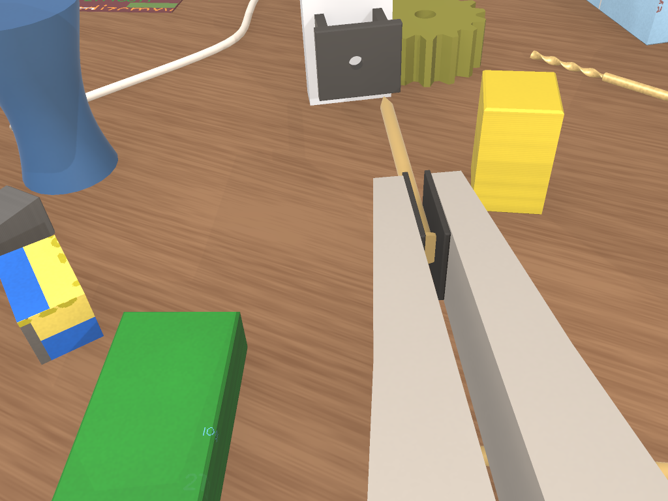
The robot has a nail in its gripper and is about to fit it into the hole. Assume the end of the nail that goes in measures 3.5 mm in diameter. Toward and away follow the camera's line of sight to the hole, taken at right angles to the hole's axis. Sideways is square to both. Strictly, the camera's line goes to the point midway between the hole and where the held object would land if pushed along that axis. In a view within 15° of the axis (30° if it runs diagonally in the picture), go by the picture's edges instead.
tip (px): (384, 97)
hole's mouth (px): (356, 63)
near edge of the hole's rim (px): (353, 56)
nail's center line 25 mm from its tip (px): (398, 147)
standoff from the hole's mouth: 23.2 mm
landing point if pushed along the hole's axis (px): (368, 59)
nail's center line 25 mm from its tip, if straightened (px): (404, 147)
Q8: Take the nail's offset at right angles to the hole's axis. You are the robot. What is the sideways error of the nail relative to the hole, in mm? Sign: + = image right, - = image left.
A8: +3.9 mm
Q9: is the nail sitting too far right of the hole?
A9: yes
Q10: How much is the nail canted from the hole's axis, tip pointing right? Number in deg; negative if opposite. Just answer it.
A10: 3
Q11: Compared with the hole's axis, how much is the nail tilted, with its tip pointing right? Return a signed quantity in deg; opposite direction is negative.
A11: 3
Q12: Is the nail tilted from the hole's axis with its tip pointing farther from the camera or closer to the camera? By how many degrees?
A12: 1° farther
